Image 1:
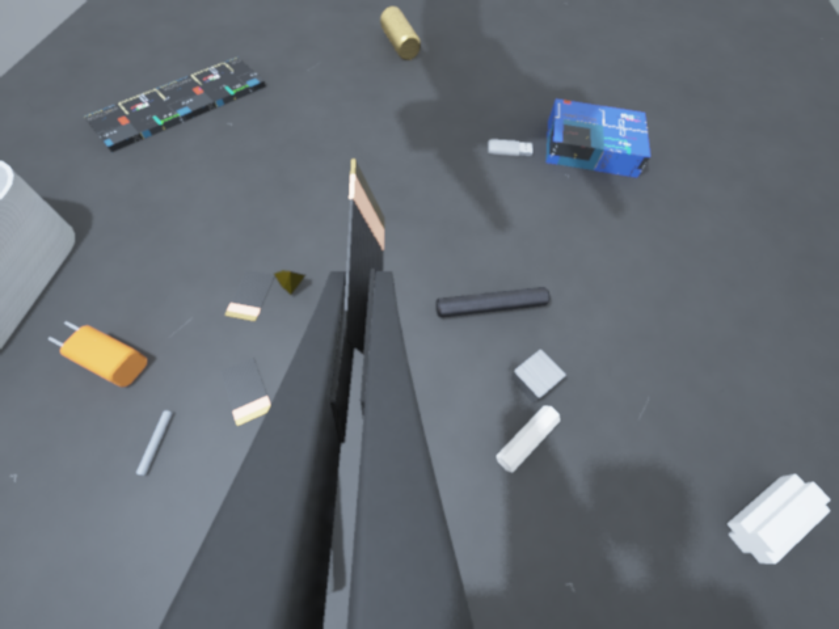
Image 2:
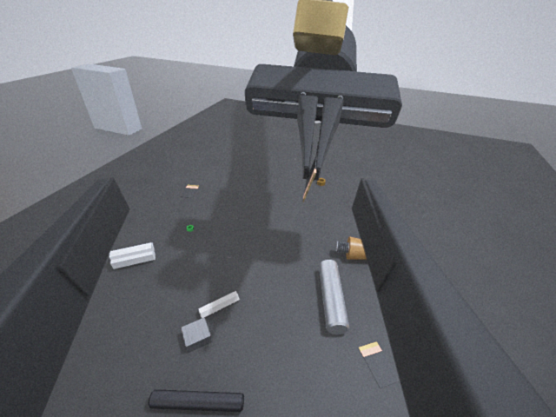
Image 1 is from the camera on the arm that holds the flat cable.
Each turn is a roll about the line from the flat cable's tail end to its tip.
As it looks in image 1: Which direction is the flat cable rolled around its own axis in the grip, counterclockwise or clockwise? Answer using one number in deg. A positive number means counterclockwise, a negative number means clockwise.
14
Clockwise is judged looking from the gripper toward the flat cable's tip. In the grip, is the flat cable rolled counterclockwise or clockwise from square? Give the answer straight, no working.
counterclockwise
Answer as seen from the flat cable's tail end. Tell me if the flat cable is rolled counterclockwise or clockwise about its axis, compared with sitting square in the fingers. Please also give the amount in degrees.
14 degrees counterclockwise
